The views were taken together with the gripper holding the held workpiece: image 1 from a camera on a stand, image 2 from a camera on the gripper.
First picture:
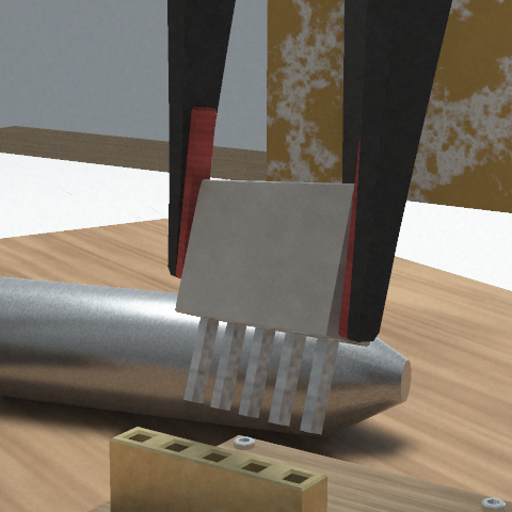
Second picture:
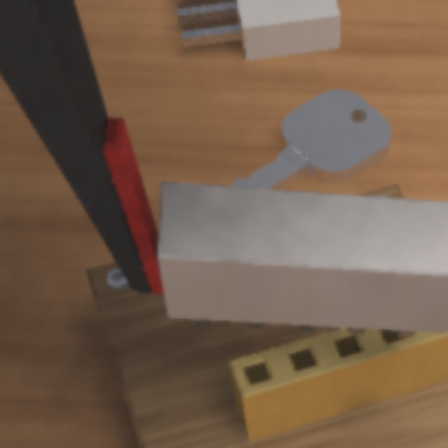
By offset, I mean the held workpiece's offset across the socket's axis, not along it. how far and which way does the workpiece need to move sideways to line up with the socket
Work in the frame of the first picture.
6 mm left
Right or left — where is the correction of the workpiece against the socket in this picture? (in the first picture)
Left
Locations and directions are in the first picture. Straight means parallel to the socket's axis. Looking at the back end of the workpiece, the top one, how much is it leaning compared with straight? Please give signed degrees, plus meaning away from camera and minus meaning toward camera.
+16.8°
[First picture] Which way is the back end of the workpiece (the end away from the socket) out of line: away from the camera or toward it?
Away from the camera
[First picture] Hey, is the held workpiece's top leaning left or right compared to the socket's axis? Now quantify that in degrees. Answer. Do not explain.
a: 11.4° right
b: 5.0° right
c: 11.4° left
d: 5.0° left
a
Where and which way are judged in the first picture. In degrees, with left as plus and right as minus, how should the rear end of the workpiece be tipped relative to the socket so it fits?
+11.4°
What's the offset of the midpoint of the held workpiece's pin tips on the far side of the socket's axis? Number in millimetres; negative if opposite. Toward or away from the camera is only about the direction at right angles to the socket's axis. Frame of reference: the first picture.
-5
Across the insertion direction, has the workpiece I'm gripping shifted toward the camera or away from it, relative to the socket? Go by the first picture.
It has shifted toward the camera.
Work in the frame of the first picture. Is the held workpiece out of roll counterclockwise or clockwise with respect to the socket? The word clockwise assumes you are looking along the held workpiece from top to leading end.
clockwise
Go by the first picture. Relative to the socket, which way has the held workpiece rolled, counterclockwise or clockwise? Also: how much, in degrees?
19.5° clockwise
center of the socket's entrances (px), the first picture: (214, 455)
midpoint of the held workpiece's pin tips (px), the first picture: (248, 416)
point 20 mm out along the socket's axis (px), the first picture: (213, 339)
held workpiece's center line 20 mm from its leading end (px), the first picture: (272, 295)
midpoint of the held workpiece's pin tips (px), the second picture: (305, 324)
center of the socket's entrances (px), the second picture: (348, 344)
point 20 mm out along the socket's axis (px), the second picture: (351, 266)
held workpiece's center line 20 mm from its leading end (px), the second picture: (319, 282)
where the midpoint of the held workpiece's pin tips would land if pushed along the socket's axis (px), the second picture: (306, 354)
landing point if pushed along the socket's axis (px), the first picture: (248, 465)
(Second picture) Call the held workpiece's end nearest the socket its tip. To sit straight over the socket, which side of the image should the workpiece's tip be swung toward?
Right
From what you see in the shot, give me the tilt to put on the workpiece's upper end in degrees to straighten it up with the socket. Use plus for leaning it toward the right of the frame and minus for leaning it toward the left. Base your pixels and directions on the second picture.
-7.0°
